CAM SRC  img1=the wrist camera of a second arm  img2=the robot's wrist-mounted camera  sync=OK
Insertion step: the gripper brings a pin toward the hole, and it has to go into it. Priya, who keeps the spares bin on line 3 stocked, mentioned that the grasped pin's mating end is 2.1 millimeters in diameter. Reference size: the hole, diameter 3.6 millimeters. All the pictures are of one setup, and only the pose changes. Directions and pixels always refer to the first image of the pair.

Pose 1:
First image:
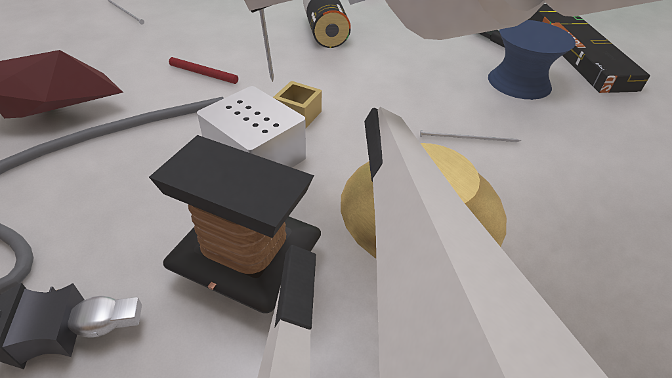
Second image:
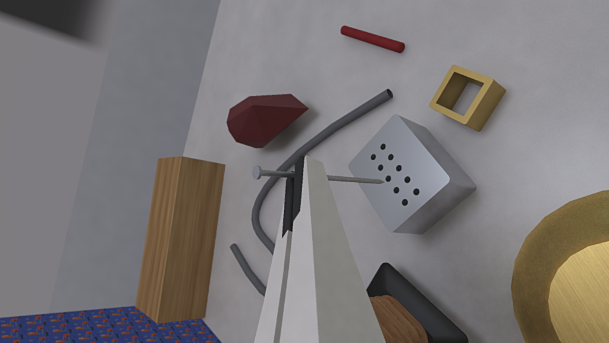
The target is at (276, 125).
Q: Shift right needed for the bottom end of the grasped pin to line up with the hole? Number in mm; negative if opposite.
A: 0

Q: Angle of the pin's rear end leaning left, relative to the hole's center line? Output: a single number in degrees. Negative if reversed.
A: 3.8

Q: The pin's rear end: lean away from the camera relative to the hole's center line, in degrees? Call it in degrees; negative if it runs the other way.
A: -4.7
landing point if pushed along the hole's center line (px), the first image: (275, 123)

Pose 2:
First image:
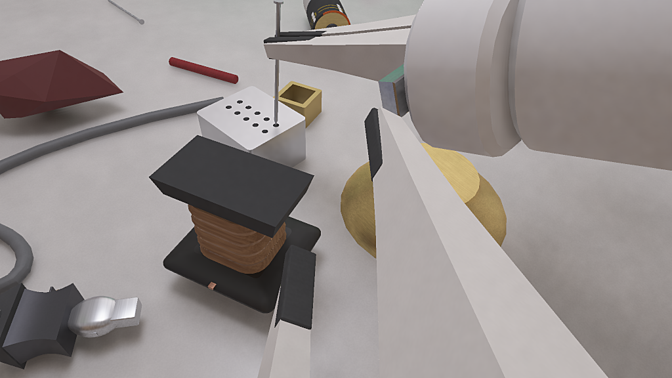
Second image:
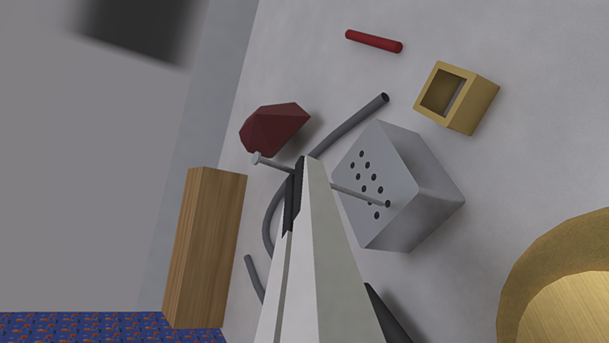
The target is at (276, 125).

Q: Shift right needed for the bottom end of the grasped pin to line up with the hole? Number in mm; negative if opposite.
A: 0

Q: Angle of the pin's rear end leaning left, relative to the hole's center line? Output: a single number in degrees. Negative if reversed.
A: -4.8

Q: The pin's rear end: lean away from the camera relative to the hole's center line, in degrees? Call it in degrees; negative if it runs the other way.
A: 5.7
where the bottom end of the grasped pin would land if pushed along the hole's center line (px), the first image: (275, 126)

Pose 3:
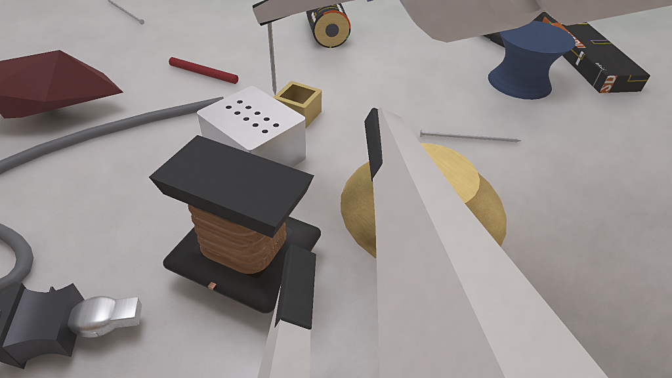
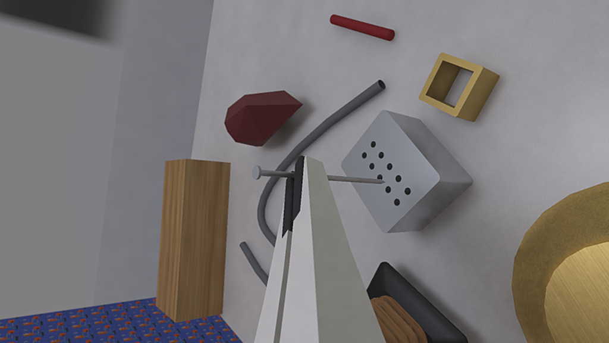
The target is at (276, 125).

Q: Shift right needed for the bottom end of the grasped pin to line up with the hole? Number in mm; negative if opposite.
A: -1

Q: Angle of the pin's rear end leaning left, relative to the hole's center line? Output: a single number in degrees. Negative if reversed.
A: 0.3

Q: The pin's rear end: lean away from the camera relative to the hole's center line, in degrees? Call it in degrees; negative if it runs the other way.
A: 0.0
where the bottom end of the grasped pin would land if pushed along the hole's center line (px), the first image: (277, 121)

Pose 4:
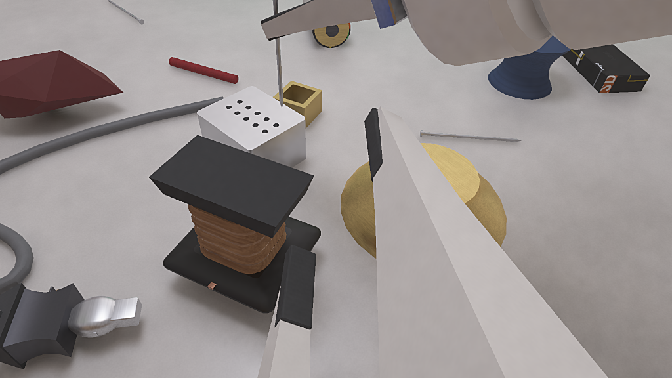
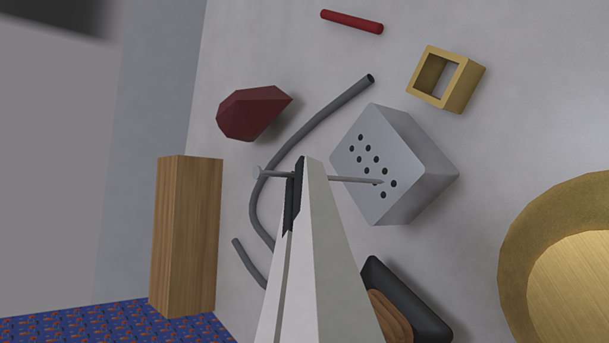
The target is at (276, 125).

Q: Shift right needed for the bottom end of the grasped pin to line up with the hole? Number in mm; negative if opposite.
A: -4

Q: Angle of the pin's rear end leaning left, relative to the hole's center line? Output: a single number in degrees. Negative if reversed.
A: 0.0

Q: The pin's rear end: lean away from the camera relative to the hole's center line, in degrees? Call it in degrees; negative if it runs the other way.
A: 0.0
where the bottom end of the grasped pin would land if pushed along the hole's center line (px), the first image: (282, 124)

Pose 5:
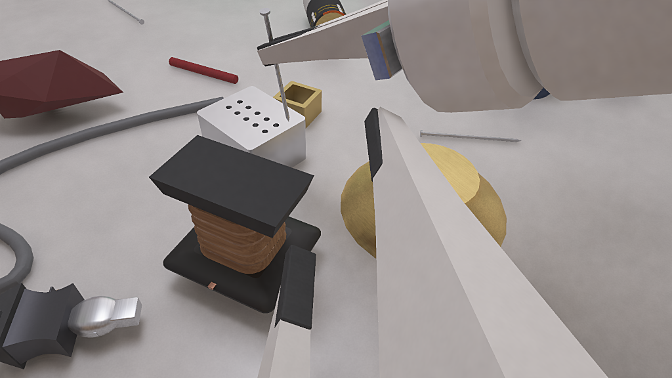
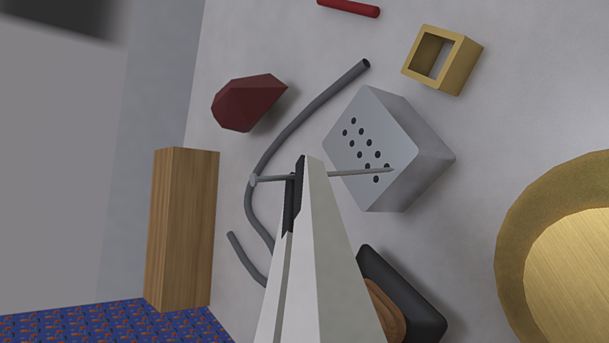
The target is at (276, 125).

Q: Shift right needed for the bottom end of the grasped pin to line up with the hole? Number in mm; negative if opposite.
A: -7

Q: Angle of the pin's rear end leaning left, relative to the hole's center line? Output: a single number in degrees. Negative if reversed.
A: 7.0

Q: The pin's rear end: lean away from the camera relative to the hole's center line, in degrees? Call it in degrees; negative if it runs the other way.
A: -7.3
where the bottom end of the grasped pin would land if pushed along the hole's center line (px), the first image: (288, 126)

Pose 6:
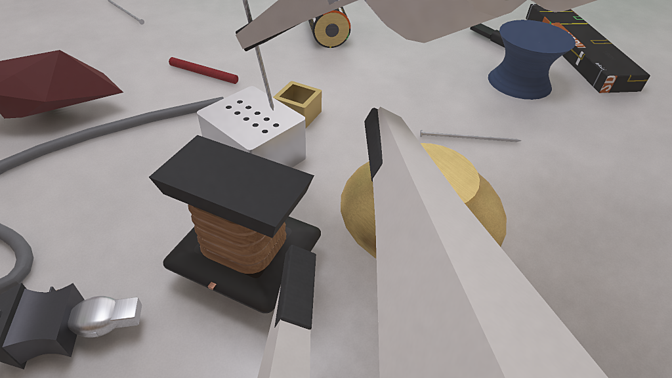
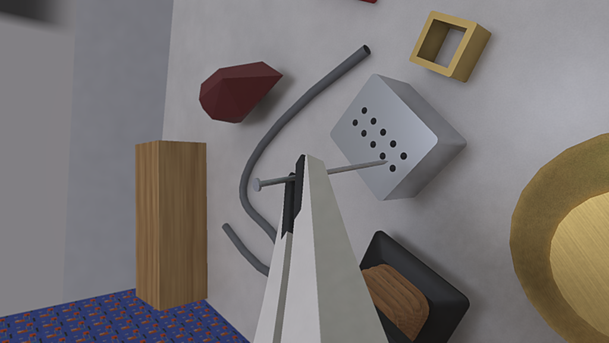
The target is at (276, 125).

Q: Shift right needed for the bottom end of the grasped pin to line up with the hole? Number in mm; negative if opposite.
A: 1

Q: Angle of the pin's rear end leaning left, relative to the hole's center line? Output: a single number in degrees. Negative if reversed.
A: 7.5

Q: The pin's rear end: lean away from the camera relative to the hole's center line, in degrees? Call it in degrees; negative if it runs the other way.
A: -6.9
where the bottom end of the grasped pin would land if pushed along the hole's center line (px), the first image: (274, 128)
